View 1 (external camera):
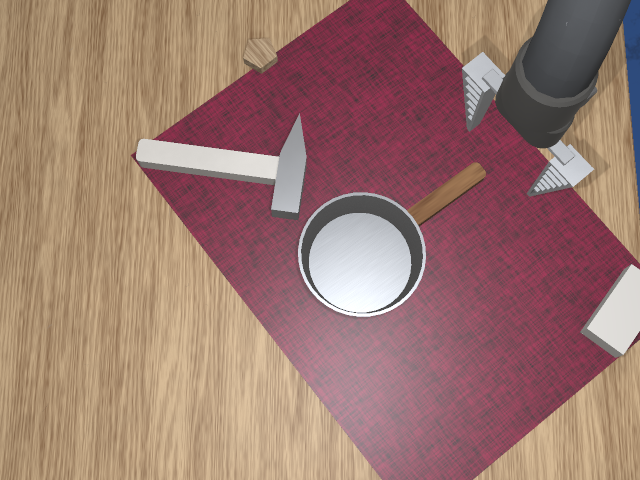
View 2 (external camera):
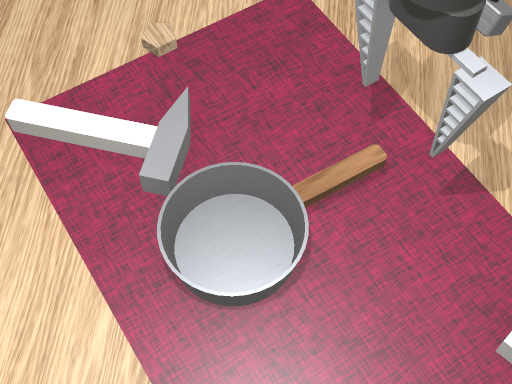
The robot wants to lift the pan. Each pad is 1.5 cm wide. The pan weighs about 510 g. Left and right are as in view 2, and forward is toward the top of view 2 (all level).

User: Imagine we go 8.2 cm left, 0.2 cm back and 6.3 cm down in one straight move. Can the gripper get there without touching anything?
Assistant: Yes.
